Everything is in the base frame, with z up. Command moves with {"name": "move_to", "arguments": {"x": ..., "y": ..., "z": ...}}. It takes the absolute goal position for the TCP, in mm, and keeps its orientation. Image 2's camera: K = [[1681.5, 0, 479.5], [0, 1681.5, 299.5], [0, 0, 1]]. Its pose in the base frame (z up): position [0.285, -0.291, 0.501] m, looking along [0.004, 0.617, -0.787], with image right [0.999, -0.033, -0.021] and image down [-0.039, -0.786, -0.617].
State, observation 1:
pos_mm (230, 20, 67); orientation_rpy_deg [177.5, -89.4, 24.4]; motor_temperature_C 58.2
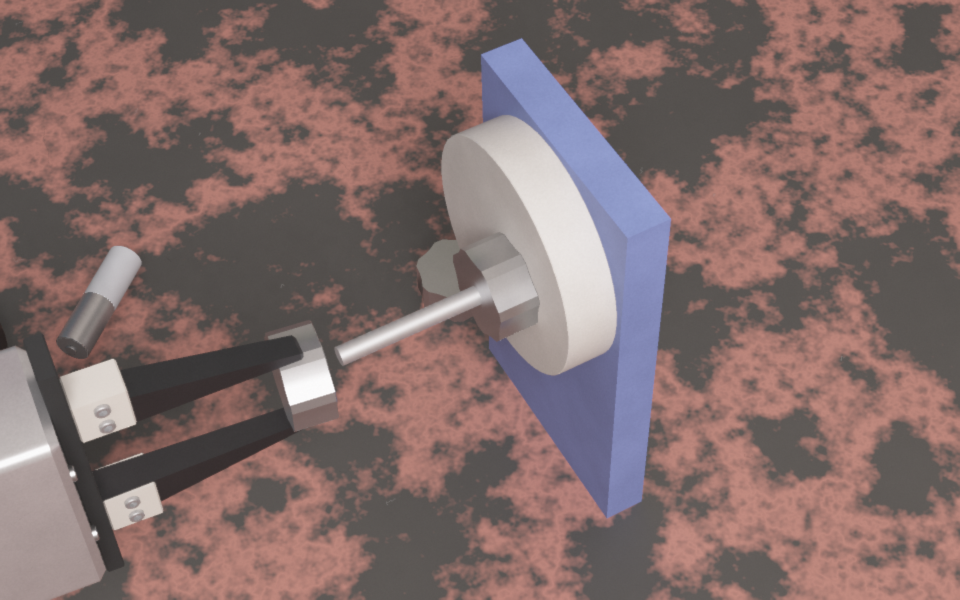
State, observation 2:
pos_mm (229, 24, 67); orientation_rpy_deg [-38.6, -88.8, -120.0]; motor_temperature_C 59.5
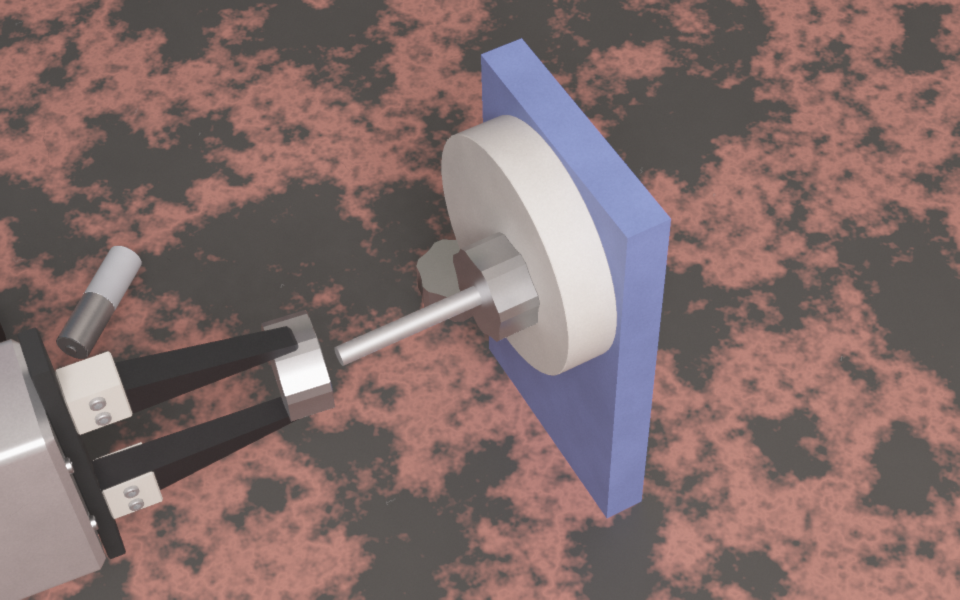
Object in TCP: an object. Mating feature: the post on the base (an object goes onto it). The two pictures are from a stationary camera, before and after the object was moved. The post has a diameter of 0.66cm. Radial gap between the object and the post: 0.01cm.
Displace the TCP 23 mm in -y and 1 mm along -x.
{"name": "move_to", "arguments": {"x": 228, "y": 1, "z": 67}}
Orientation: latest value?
[-38.6, -88.8, -120.0]
